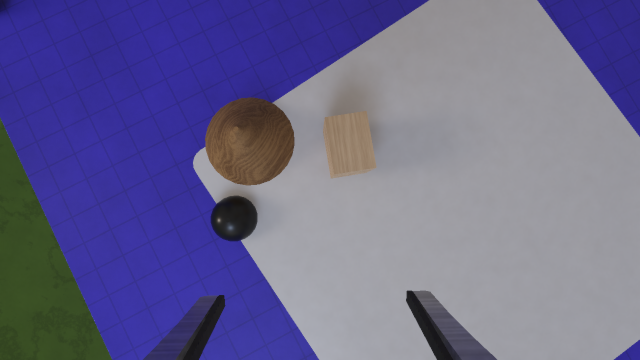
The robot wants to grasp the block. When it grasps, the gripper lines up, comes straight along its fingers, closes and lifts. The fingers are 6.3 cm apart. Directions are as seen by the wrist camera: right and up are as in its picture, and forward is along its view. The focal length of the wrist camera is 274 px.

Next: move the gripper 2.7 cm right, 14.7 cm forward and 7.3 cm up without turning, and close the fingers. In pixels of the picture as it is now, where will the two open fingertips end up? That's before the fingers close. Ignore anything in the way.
(313, 144) and (384, 143)

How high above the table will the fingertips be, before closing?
1.5 cm

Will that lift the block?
Yes
